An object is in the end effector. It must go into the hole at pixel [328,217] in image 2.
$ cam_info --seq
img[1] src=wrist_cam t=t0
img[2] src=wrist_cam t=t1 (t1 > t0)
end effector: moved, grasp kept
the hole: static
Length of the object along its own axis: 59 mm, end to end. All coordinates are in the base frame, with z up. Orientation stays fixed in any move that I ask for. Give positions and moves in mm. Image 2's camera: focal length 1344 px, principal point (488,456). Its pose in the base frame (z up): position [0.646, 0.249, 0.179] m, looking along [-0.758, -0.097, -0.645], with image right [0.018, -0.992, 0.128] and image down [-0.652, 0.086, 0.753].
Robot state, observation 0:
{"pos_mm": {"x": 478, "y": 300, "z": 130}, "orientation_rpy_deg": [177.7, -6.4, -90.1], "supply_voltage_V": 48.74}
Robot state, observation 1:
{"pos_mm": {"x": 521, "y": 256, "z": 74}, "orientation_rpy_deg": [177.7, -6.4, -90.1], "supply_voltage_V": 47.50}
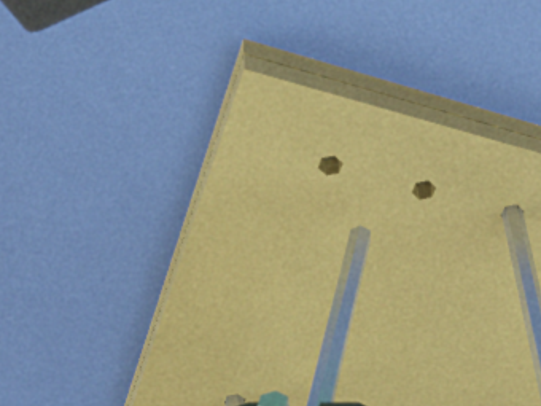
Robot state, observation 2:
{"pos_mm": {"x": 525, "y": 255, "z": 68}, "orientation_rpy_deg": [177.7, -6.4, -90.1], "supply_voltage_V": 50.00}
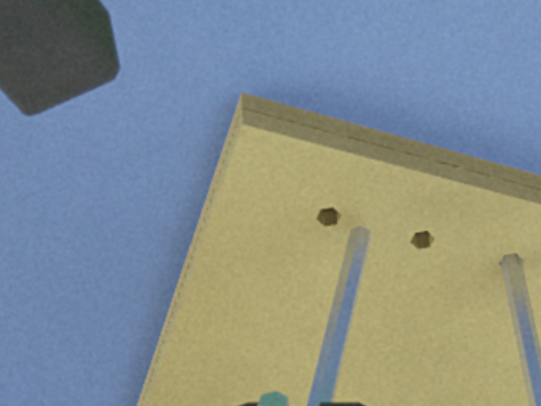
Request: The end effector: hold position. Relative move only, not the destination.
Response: {"x": 0, "y": 0, "z": 0}

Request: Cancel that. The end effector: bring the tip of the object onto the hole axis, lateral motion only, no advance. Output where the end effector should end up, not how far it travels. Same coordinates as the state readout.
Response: {"x": 525, "y": 259, "z": 68}

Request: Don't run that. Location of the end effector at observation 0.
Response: {"x": 478, "y": 300, "z": 130}
